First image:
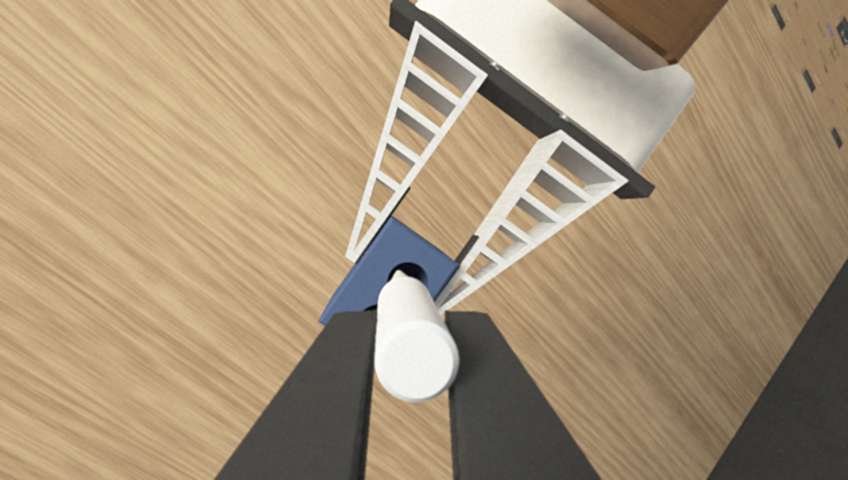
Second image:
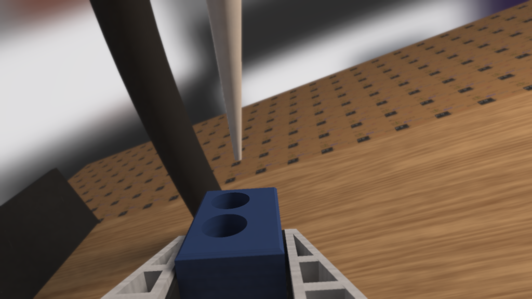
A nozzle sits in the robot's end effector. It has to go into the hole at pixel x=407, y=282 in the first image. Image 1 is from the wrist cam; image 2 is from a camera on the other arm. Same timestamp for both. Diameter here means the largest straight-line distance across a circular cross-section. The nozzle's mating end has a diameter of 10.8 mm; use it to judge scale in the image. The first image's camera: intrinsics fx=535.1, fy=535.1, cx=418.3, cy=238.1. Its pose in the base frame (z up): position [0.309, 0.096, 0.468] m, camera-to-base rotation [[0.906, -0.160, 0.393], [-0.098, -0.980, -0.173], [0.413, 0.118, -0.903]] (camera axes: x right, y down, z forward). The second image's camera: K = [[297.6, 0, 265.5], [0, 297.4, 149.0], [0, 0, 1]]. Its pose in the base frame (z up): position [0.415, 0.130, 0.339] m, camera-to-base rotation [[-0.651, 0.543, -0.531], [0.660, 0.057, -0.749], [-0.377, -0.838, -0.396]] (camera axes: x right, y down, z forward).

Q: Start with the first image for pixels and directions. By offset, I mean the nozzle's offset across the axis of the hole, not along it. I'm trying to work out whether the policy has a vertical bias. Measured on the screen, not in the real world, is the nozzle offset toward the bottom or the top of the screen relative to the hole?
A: Top

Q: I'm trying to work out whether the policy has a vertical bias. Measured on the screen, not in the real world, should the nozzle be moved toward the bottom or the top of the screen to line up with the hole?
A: Bottom
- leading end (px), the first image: (398, 273)
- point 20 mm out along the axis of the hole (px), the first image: (410, 290)
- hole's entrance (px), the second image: (224, 224)
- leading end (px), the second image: (238, 159)
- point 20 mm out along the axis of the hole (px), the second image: (218, 170)
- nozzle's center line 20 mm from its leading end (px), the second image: (232, 95)
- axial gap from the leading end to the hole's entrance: 24.3 mm
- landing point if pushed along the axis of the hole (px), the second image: (244, 228)
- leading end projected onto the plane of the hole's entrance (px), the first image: (397, 265)

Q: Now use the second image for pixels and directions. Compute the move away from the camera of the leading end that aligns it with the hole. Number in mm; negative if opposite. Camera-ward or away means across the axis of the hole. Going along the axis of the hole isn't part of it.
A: +3.9

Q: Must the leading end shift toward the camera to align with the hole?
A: no
